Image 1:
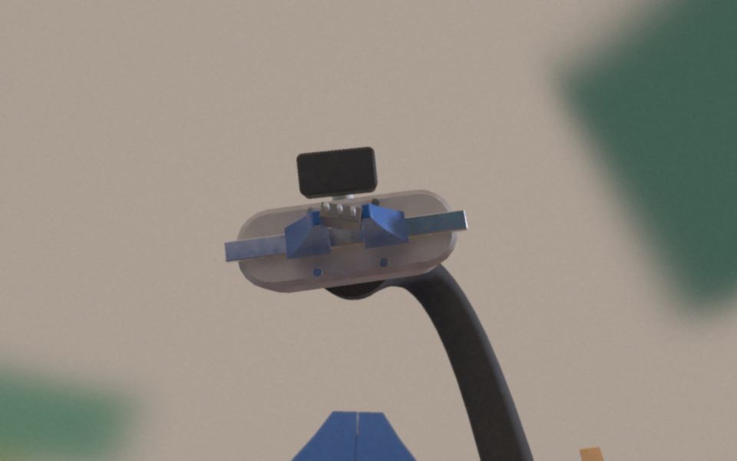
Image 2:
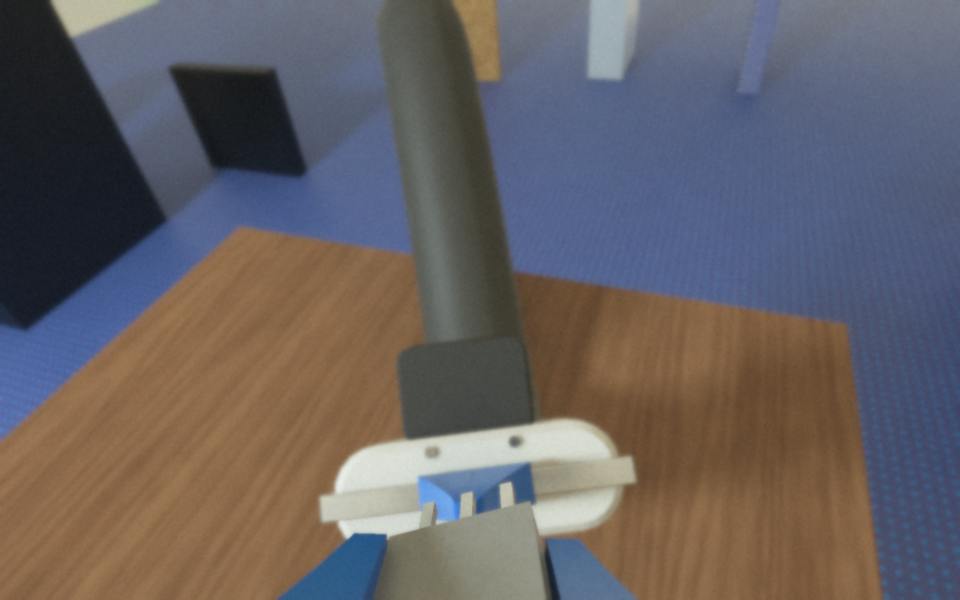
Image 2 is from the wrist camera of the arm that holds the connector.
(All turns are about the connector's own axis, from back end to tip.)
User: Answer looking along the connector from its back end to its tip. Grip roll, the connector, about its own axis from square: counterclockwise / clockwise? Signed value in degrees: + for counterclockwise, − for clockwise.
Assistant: 17

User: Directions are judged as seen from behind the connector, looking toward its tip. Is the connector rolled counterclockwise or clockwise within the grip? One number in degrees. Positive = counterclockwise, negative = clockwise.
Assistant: 17

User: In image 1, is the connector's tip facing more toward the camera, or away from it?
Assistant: toward
